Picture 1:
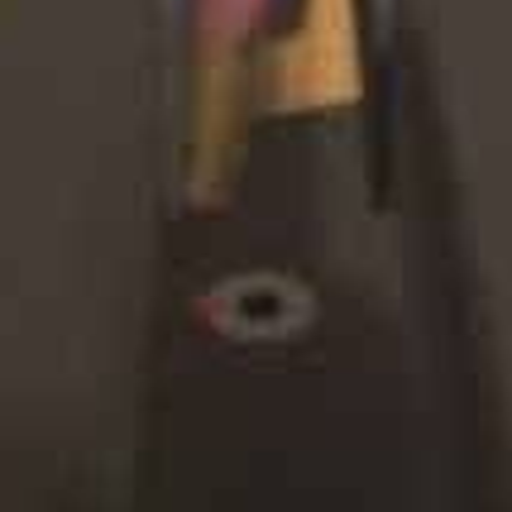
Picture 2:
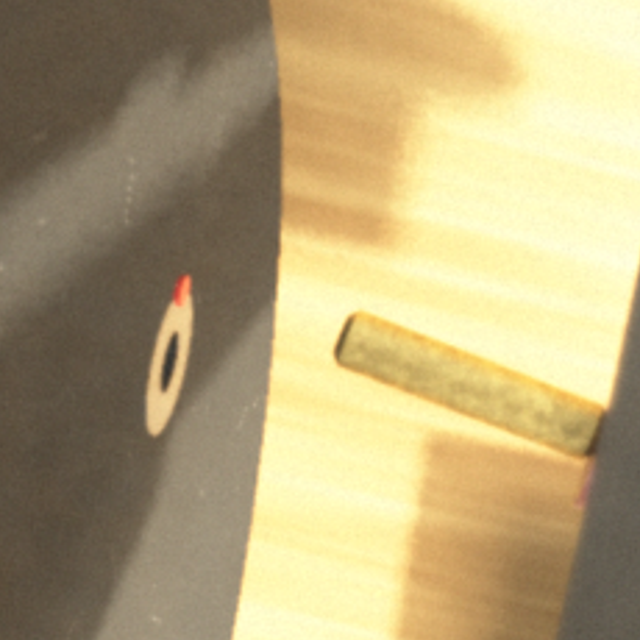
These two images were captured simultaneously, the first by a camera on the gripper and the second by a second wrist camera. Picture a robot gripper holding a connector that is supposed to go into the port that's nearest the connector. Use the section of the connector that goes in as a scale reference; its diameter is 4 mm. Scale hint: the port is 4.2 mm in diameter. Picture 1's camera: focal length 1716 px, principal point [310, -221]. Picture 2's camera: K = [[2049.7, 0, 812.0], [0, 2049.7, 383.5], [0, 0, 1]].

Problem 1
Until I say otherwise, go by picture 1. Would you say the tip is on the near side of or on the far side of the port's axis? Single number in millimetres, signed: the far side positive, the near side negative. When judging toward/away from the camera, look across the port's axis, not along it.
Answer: 0

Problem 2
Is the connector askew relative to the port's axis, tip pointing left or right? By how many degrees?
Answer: left, 11 degrees

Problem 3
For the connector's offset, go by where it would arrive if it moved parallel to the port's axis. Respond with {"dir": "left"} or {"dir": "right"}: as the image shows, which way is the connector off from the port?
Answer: {"dir": "left"}
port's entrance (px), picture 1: [260, 306]
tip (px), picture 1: [210, 201]
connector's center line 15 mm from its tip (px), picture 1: [240, 45]
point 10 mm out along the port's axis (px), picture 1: [259, 206]
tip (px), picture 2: [340, 334]
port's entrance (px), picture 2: [169, 362]
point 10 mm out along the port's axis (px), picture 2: [323, 392]
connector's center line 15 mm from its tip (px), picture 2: [557, 419]
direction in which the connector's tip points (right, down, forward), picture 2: [-0.92, -0.37, -0.14]
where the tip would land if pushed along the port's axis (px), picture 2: [177, 301]
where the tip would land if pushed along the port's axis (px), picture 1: [213, 306]

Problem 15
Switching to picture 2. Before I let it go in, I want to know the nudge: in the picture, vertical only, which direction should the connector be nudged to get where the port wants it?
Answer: Down

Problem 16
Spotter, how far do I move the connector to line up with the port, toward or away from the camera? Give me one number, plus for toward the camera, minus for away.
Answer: -1 mm

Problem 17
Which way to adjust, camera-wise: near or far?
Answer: Far.
